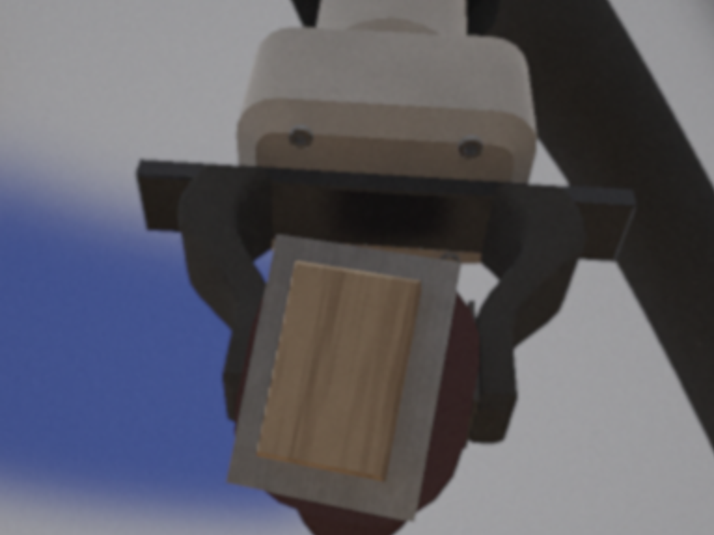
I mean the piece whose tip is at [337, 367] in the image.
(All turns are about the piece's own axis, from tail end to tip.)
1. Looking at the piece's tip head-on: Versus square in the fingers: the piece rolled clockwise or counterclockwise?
clockwise
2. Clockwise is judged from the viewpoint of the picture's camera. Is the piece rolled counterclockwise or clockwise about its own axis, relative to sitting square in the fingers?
clockwise
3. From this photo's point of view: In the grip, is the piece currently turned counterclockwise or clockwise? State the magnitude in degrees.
clockwise, 6.5°
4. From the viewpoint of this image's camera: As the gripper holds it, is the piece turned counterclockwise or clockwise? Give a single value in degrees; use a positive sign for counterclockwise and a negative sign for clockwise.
-6.5
